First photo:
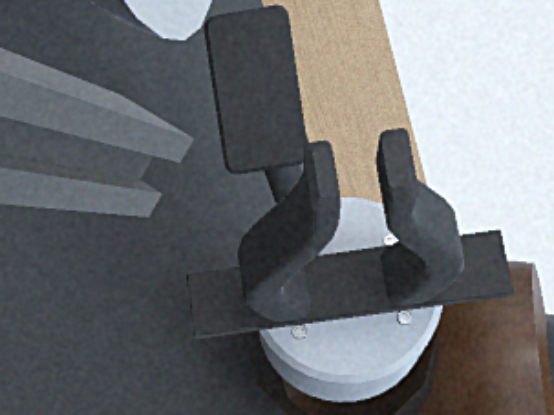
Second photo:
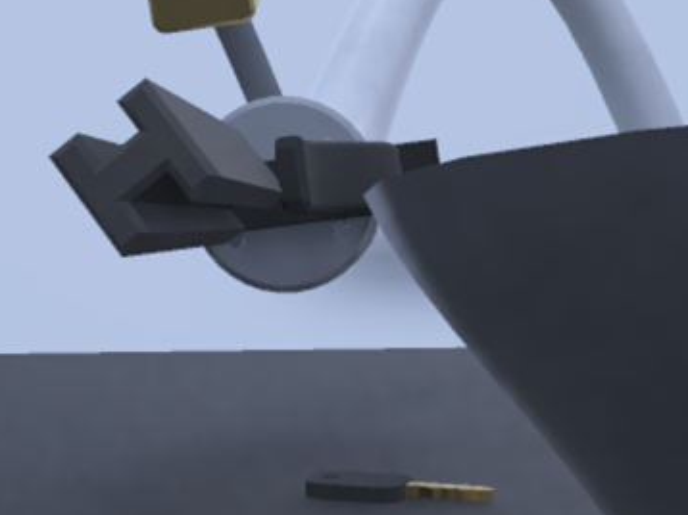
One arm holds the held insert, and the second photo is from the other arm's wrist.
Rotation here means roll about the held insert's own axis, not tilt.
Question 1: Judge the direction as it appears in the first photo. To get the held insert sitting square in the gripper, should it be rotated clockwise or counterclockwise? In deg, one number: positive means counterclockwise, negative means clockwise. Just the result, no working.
+31
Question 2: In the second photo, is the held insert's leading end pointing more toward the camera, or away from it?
toward
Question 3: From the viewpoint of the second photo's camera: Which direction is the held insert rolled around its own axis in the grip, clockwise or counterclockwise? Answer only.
counterclockwise
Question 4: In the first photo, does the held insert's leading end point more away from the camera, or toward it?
away
